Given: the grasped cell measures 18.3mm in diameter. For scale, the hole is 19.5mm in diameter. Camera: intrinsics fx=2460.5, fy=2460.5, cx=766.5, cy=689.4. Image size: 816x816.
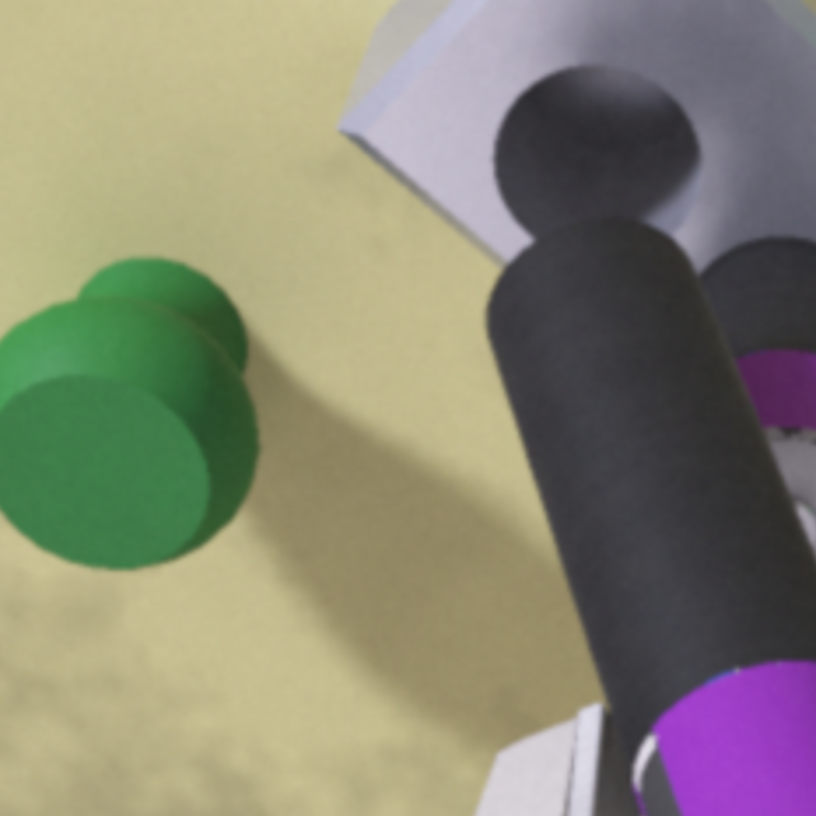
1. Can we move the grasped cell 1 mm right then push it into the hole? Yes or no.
No. That move goes the wrong way. Swing the grasped cell's back end 18° left and 12° toward the camera, pivoting on its tip. Move the grasped cell 1 mm left. Then guide it straight in.
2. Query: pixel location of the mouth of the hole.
[597, 165]
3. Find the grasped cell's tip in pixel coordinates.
[591, 304]
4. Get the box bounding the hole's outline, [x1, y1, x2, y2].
[493, 65, 701, 261]
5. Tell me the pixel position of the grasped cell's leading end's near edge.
[611, 214]
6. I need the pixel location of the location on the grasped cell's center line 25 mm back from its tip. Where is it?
[667, 507]
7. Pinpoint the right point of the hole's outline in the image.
[701, 182]
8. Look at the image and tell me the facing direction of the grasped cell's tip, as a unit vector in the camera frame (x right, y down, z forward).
[-0.28, -0.72, 0.63]
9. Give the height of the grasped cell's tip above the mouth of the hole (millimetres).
28
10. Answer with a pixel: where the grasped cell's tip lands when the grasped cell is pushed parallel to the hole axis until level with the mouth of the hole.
[609, 171]
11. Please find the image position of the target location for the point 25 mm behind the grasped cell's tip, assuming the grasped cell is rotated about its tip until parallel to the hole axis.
[571, 448]
